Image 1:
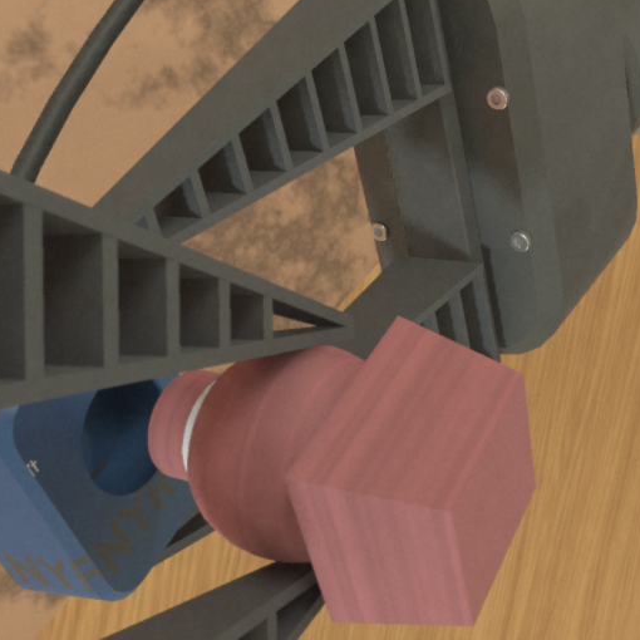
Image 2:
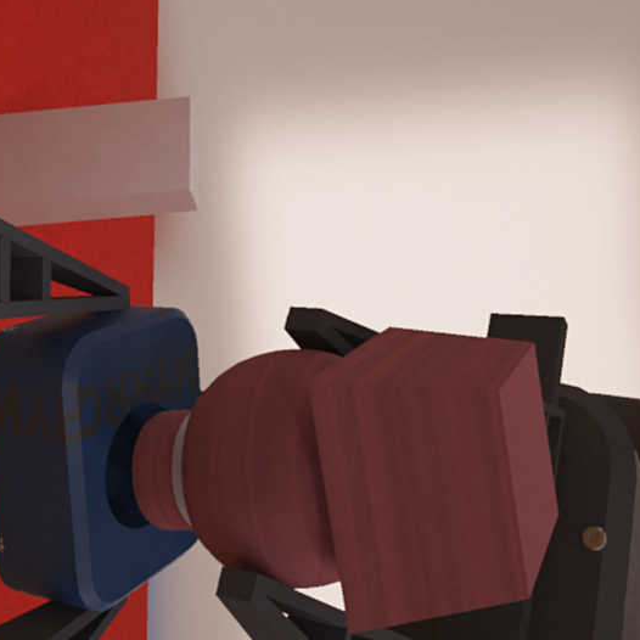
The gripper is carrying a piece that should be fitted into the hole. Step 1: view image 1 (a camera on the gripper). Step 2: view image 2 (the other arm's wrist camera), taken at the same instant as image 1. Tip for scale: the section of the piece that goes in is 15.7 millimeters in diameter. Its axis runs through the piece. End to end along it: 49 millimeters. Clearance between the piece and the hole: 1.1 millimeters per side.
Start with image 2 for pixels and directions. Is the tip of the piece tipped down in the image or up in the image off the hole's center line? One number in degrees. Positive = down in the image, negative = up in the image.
9
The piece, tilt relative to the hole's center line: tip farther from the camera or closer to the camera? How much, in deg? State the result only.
Closer, 2°
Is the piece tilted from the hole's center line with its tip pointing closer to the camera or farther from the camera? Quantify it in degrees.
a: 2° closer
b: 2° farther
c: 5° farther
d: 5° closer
a
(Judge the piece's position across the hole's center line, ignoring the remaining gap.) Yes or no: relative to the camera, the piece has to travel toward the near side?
No
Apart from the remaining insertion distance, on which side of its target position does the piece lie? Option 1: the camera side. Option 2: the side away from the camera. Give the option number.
1
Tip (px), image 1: [183, 421]
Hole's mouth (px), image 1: [128, 432]
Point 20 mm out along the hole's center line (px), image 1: [247, 439]
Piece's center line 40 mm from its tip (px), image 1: [433, 482]
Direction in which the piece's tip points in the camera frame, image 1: [-0.93, -0.14, 0.33]
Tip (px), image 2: [163, 469]
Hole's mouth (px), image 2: [144, 465]
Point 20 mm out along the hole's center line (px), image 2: [266, 484]
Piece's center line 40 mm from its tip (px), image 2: [452, 461]
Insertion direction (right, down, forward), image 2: [-0.88, -0.03, 0.48]
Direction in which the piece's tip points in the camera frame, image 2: [-0.90, 0.11, 0.42]
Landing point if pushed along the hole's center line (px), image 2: [126, 464]
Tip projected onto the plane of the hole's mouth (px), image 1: [148, 419]
